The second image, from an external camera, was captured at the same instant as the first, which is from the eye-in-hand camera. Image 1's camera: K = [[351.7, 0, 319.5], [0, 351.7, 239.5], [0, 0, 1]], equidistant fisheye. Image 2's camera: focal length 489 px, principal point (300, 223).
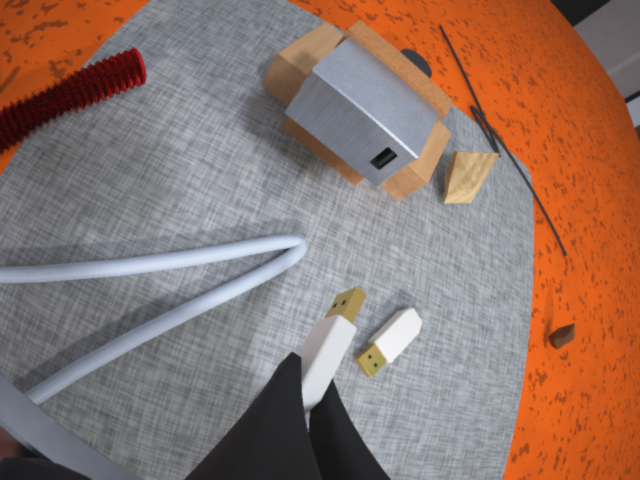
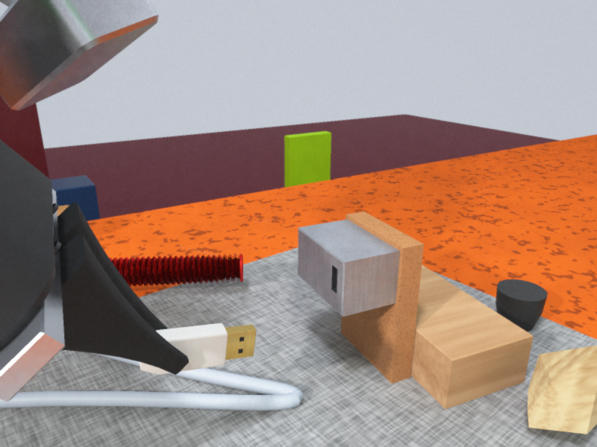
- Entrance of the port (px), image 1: (383, 158)
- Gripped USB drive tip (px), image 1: (351, 294)
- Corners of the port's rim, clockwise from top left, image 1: (368, 162), (387, 146), (398, 155), (378, 170)
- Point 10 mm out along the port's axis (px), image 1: (372, 176)
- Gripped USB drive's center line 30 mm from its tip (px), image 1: (309, 373)
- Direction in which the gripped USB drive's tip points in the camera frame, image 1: [0.45, -0.69, 0.57]
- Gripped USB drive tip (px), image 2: (253, 340)
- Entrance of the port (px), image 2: (334, 279)
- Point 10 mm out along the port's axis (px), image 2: (314, 283)
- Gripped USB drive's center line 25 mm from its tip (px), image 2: (189, 348)
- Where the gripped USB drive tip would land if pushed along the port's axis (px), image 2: (352, 314)
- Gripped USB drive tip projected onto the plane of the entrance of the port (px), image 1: (401, 197)

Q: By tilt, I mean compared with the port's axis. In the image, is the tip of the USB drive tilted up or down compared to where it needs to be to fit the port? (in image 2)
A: down

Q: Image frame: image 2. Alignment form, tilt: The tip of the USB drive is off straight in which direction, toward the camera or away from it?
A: The tip is off straight by 2.1° away from the camera.

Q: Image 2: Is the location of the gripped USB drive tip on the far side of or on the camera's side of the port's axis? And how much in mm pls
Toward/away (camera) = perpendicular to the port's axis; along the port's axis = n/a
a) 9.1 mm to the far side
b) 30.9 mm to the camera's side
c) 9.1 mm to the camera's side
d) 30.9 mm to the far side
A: c

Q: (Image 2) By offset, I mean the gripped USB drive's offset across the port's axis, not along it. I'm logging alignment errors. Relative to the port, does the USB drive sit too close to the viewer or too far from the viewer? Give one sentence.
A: It sits too close to the viewer.

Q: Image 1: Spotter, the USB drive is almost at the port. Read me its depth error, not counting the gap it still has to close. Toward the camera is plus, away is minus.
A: -14.0 mm

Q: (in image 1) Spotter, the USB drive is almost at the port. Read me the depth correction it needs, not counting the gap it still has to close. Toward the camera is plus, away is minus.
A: +14.0 mm
